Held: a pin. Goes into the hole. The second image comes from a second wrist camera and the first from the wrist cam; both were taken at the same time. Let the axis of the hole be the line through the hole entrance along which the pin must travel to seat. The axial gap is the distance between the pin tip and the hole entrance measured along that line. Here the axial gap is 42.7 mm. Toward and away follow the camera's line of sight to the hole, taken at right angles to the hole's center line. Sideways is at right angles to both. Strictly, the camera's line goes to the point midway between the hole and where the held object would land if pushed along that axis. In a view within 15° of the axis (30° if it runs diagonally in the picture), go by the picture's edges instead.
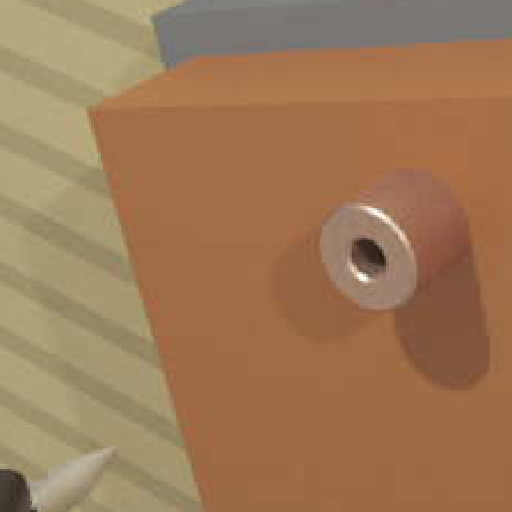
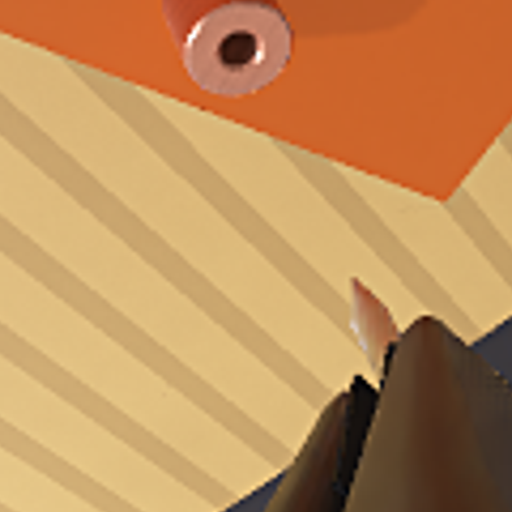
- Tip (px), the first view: [115, 447]
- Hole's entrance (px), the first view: [365, 259]
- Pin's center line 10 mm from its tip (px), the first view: [43, 503]
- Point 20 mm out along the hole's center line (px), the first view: [259, 337]
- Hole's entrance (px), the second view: [240, 51]
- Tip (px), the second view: [353, 279]
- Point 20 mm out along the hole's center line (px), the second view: [288, 150]
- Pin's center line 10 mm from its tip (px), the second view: [383, 344]
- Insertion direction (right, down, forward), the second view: [-0.35, -0.68, 0.64]
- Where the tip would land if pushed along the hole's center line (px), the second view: [240, 47]
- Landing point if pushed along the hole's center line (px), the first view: [368, 263]
